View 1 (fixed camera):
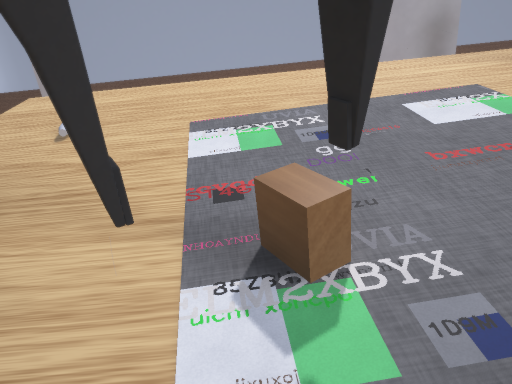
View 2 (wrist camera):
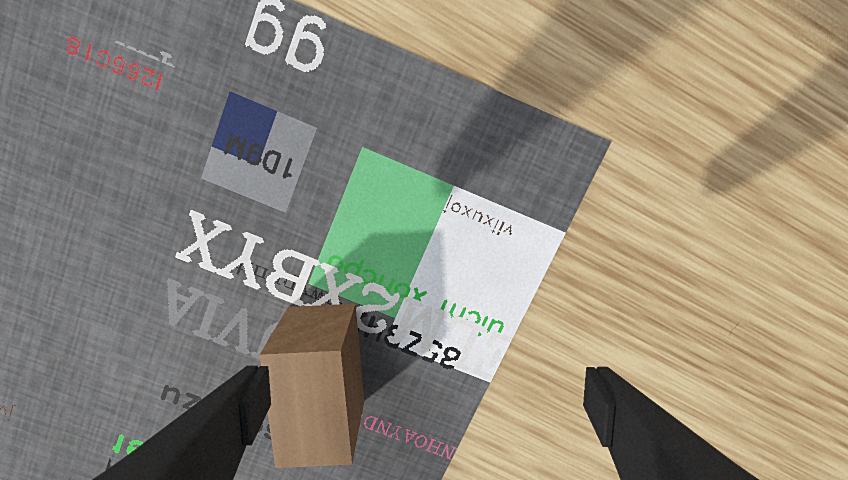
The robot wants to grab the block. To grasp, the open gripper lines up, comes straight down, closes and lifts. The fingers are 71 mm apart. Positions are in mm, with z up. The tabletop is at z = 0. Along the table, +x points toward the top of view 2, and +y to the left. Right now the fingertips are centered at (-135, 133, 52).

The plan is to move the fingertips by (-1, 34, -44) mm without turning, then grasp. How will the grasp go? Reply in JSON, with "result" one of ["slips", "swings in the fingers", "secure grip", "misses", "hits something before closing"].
{"result": "secure grip"}

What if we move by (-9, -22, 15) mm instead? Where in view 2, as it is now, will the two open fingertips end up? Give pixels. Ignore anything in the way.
(360, 459) and (706, 460)

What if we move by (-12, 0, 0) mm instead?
(273, 430) and (580, 432)

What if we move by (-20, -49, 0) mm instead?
(483, 461) and (786, 462)

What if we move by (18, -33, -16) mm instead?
(417, 286) and (707, 287)

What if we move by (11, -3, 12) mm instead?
(266, 363) and (617, 364)

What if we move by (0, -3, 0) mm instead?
(285, 384) and (599, 386)

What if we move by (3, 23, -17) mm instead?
(195, 341) and (476, 342)
